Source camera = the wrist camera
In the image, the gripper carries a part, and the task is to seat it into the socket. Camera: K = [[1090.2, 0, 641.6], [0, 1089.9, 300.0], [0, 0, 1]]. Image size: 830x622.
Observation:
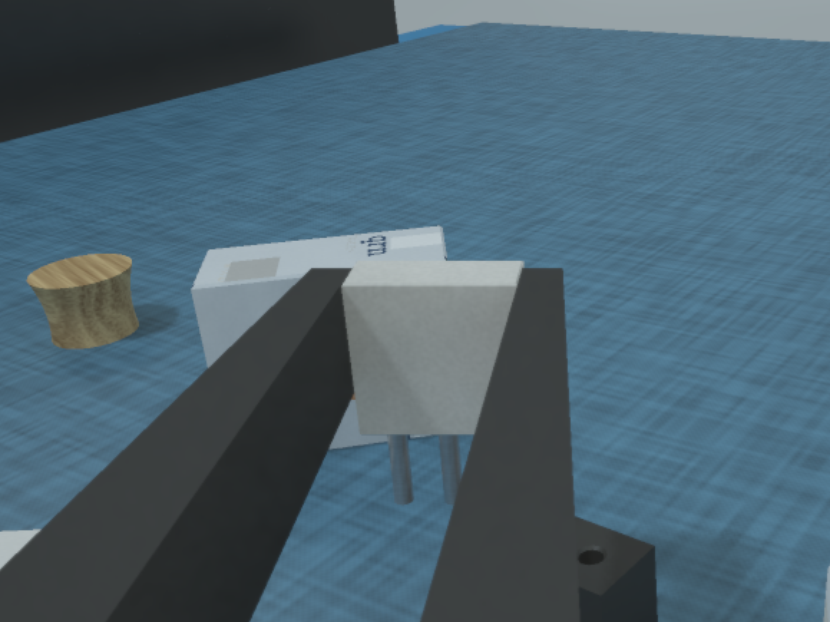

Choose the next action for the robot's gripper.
Turn the part 34 degrees clockwise, as seen from its rear end. Shift the part 0.0143 m right and 0.0084 m closer to the camera. Then guide it straight in.
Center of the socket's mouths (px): (550, 539)
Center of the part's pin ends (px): (454, 499)
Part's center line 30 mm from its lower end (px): (439, 331)
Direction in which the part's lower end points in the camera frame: [0.00, 0.91, 0.41]
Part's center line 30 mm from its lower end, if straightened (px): (433, 329)
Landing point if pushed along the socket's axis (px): (456, 521)
